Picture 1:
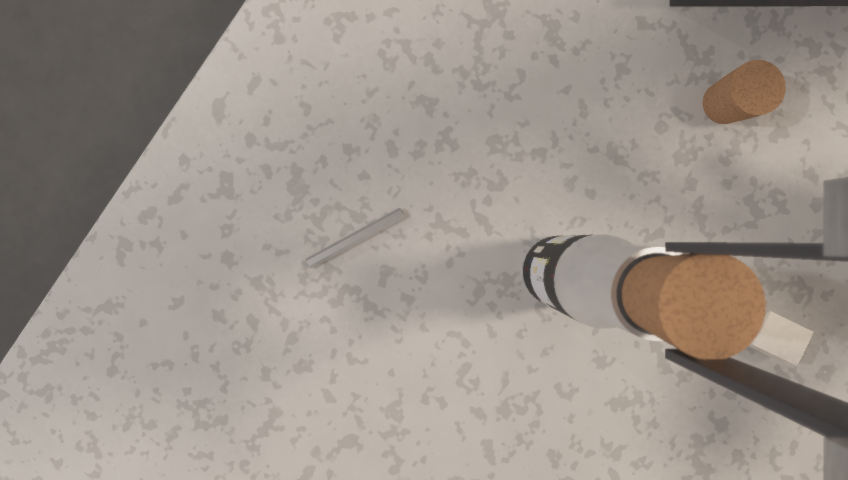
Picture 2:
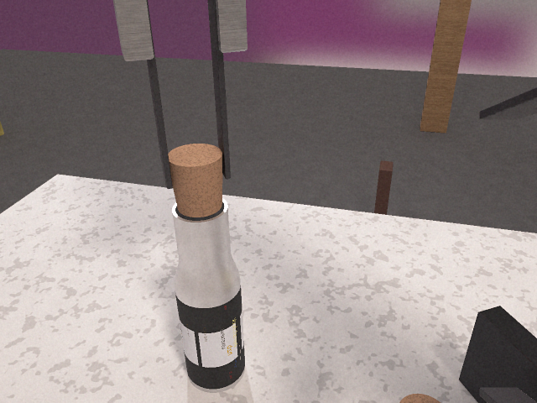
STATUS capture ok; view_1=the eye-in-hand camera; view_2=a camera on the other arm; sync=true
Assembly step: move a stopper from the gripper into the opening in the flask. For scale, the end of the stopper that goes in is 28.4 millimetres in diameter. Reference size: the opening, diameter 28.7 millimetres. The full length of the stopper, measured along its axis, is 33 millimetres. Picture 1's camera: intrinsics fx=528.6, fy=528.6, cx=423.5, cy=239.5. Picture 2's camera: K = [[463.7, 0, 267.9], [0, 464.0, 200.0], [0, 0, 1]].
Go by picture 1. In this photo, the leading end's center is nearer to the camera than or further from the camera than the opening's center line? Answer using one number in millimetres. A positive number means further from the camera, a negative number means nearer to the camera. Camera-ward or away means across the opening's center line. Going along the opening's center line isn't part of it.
-0.1
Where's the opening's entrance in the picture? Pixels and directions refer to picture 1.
(657, 294)
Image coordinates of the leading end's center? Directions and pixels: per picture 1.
(659, 294)
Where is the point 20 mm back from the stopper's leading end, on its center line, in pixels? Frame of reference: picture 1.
(689, 301)
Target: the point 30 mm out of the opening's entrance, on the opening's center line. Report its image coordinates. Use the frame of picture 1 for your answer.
(704, 304)
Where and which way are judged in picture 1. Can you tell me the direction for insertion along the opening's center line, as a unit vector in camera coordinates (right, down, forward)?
[0.00, 0.00, 1.00]
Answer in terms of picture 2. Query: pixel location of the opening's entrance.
(200, 207)
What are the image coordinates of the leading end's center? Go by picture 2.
(199, 205)
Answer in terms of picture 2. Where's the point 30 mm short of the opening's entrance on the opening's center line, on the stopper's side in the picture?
(195, 161)
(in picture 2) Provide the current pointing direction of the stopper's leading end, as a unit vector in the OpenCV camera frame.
[0.01, 0.86, 0.51]
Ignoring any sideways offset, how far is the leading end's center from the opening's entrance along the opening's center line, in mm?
1.3 mm
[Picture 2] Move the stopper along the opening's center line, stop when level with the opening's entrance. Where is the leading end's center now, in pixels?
(200, 207)
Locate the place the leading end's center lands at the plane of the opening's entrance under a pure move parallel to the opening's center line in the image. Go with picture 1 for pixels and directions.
(657, 293)
